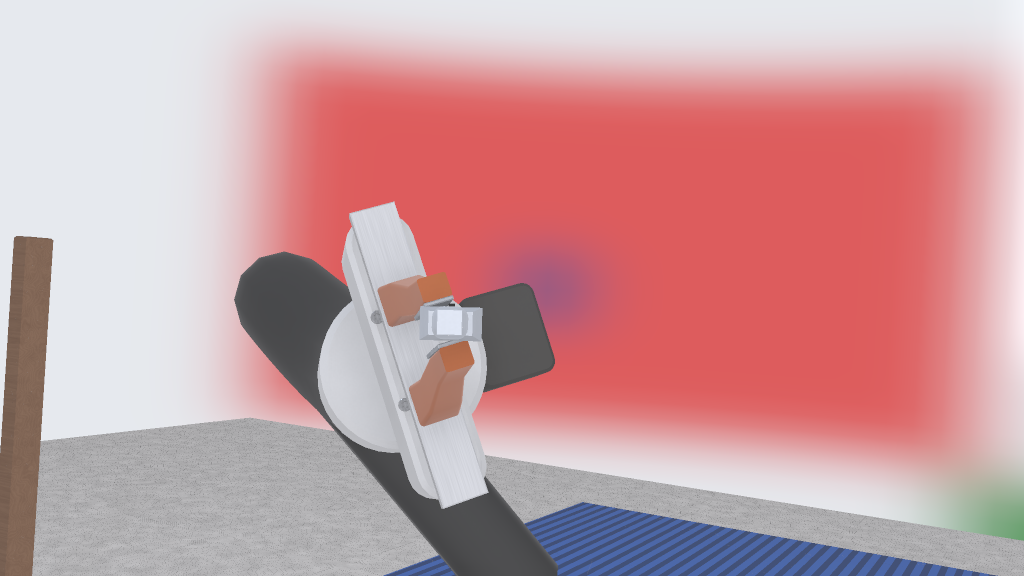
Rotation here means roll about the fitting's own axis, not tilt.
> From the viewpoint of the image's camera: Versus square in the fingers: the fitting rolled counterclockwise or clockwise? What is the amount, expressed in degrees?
clockwise, 20 degrees

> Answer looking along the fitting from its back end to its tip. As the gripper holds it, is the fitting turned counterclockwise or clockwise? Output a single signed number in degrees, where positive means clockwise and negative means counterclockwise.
-20

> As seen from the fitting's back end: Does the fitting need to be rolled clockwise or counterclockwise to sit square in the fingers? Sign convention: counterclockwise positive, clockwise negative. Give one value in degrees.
-20

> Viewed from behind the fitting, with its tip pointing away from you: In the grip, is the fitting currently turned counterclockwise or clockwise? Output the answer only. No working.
counterclockwise
